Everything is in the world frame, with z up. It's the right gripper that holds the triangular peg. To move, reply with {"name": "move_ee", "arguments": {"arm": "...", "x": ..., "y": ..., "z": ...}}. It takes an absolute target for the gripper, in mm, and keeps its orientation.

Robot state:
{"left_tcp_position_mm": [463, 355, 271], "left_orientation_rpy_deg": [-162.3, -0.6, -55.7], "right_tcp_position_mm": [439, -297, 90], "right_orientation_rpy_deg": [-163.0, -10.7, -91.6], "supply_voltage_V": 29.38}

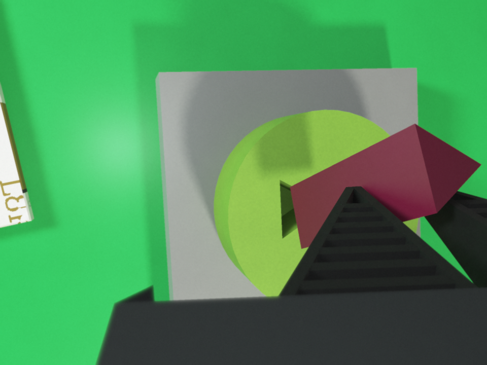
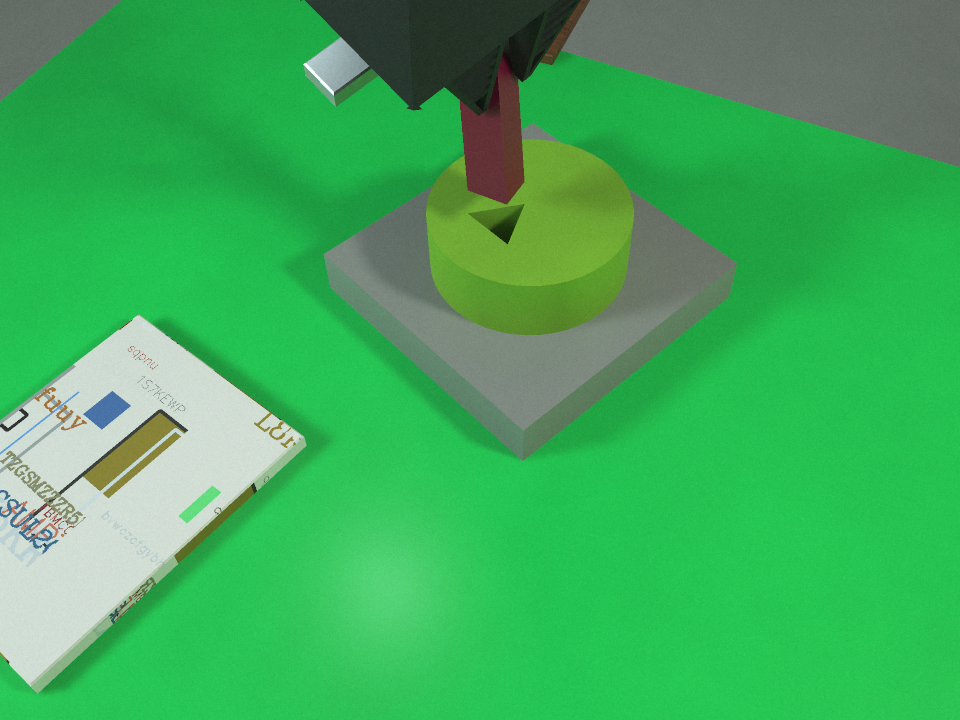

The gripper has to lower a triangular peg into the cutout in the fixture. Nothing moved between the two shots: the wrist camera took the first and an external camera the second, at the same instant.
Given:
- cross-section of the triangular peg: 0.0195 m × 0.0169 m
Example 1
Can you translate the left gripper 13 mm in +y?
{"name": "move_ee", "arguments": {"arm": "left", "x": 463, "y": 368, "z": 271}}
